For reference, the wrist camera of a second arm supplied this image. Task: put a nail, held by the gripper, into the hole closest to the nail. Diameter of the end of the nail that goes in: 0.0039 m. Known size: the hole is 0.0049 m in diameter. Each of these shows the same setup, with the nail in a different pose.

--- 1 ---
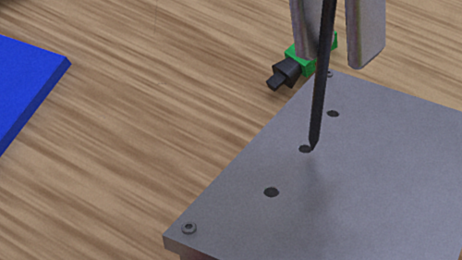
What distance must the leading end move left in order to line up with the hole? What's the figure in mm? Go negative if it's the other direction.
3
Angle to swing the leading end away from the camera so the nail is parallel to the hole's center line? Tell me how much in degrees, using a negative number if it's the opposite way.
-7
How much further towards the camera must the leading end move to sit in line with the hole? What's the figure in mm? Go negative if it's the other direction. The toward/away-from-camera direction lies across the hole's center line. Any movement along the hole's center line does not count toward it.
-3

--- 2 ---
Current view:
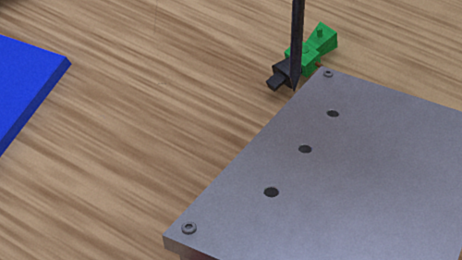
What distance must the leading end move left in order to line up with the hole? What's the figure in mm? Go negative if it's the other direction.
-5
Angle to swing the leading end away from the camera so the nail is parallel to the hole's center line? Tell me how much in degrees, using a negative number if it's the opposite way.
10
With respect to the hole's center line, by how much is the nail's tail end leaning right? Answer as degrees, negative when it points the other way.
-1
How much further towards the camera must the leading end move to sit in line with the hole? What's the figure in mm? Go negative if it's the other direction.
1

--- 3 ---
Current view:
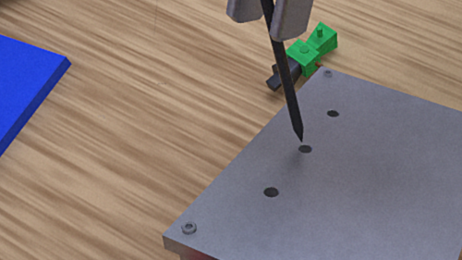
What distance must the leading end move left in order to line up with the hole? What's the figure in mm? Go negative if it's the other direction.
-1
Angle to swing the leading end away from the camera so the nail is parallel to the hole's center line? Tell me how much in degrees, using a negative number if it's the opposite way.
4
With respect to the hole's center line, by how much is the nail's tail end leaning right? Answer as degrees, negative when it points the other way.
-16
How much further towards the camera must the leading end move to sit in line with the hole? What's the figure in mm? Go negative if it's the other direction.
2

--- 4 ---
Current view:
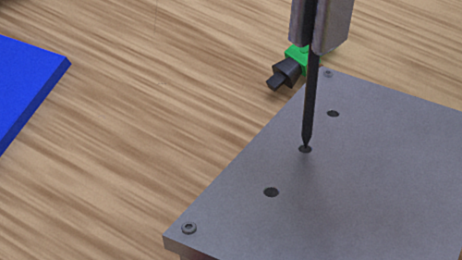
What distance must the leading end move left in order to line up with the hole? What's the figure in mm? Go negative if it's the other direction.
0
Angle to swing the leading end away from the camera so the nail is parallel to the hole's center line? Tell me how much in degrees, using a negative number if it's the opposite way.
0
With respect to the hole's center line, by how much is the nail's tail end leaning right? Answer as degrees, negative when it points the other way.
0
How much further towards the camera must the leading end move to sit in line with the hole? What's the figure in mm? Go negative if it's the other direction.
0

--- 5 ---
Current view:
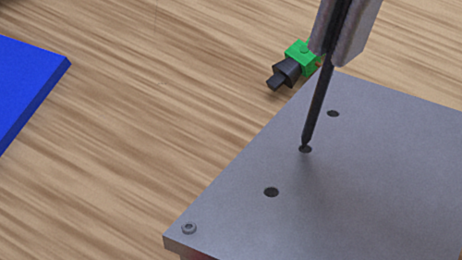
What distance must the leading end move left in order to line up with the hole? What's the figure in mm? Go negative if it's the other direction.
-1
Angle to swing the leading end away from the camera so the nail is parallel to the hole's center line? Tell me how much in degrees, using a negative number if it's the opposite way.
-4
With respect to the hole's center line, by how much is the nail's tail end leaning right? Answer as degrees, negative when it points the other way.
9
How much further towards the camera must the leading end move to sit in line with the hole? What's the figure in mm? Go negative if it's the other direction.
-1

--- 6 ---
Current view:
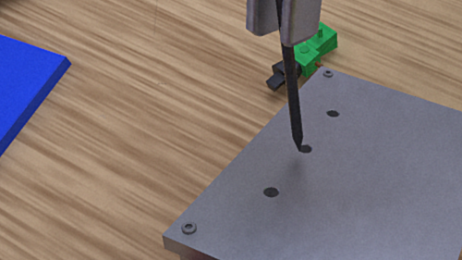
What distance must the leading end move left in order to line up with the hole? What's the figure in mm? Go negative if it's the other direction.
-2
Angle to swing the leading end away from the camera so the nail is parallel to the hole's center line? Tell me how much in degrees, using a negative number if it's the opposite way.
7
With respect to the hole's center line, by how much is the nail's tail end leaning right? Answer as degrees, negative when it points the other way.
-10
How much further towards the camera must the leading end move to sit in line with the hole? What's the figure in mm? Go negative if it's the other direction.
-4

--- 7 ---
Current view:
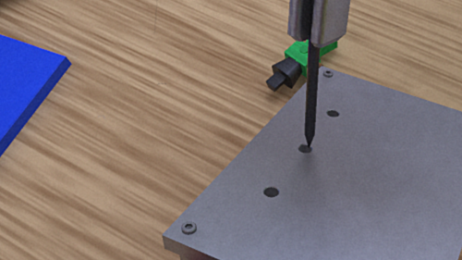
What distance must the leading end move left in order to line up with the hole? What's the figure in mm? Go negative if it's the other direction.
1
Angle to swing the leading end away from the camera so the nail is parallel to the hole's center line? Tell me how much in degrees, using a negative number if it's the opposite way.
5
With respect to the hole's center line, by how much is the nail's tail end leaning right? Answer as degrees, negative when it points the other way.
-2
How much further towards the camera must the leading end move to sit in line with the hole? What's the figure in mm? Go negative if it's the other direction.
1

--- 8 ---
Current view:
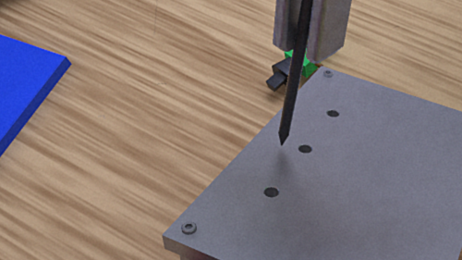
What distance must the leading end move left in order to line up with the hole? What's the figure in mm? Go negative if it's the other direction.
-9
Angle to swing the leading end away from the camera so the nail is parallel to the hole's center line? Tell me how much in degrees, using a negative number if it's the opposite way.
-6
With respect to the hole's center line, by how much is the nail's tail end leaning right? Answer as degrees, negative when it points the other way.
6
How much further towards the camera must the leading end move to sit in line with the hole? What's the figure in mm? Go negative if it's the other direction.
-1
